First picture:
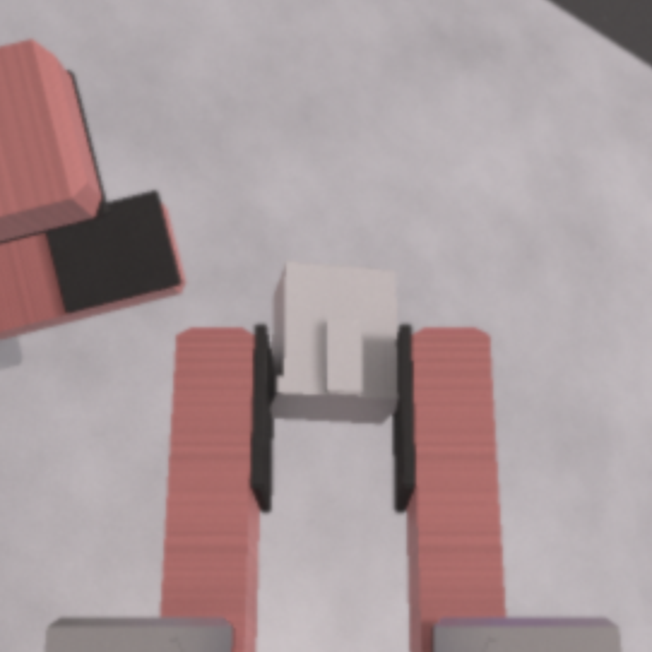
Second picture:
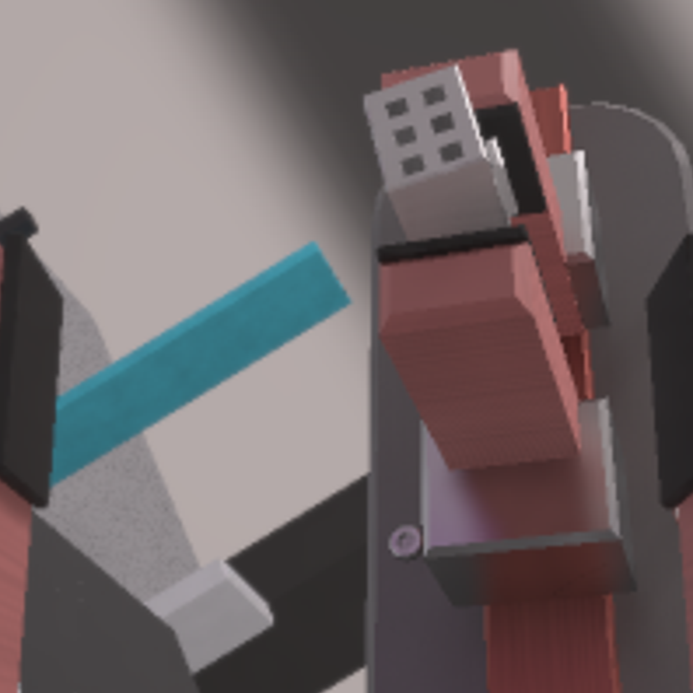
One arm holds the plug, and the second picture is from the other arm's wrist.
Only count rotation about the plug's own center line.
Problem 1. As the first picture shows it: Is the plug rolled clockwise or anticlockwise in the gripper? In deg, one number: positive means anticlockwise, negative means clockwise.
-12
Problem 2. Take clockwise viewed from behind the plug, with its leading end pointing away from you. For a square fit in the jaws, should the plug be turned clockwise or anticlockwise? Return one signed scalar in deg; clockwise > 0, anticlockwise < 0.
-12
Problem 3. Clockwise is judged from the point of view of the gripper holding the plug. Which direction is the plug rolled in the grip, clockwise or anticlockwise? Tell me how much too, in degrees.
clockwise, 12 deg
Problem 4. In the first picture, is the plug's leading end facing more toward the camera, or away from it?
away
